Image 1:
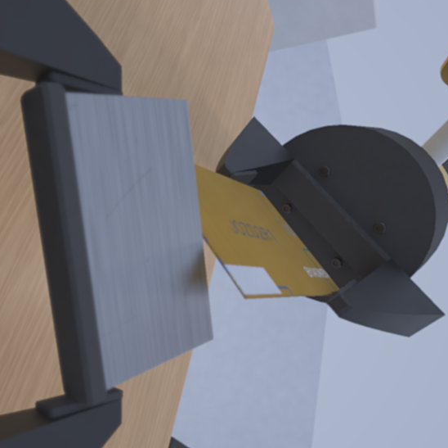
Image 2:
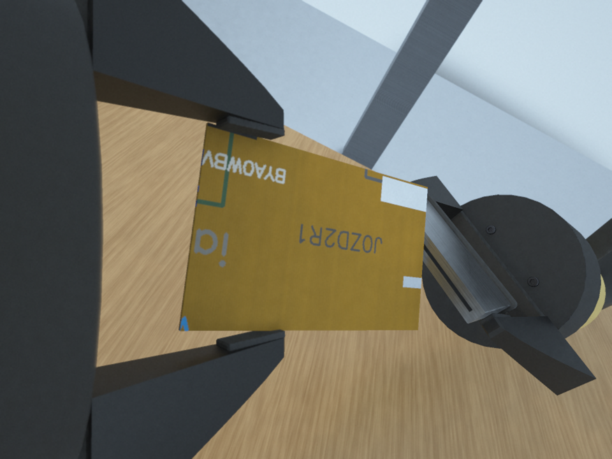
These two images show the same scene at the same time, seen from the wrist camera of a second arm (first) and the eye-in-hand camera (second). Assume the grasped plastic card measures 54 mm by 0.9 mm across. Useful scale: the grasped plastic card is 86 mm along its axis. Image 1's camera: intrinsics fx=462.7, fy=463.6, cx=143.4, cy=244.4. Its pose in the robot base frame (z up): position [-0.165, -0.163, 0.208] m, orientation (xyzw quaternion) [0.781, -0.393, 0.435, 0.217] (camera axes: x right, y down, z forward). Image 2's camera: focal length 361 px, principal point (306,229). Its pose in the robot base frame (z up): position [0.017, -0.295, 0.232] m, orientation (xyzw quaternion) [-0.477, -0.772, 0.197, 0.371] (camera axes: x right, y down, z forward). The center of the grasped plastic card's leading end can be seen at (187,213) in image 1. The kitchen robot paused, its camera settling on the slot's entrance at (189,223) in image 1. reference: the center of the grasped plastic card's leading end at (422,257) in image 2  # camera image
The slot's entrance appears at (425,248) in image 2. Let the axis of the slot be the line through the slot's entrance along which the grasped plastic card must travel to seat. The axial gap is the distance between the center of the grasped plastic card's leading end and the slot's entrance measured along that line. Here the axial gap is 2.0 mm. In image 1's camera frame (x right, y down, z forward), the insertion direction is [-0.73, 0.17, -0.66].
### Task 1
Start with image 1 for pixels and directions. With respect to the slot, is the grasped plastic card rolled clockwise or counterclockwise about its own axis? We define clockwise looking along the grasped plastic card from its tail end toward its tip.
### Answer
clockwise

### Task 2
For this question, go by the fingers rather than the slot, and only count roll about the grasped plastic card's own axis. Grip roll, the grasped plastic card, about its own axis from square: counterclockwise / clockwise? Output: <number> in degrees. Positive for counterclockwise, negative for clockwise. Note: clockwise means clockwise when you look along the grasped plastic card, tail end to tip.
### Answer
+1.6

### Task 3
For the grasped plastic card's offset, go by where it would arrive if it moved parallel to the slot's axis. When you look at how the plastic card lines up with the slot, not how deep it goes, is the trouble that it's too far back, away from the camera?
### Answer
Yes

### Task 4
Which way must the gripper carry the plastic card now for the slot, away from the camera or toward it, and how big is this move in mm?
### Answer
Toward the camera, 2.0 mm.

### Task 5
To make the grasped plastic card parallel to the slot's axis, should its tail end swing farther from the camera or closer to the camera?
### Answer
closer

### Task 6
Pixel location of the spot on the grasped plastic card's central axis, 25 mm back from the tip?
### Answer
(231,223)

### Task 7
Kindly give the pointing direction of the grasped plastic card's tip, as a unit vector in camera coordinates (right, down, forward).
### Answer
[-0.60, -0.07, -0.79]

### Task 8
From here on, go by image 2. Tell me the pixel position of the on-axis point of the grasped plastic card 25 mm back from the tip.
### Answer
(372,249)

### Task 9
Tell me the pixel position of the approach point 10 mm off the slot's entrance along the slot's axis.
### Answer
(413,247)

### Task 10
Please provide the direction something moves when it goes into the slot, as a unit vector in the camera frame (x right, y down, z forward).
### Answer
[0.67, 0.08, 0.74]

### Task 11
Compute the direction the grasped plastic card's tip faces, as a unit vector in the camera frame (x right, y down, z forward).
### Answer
[0.85, 0.14, 0.51]

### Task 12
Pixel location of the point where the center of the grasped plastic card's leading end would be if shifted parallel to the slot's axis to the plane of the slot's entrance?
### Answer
(424,257)

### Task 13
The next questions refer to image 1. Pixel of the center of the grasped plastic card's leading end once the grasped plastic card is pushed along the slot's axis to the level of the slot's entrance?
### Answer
(182,214)
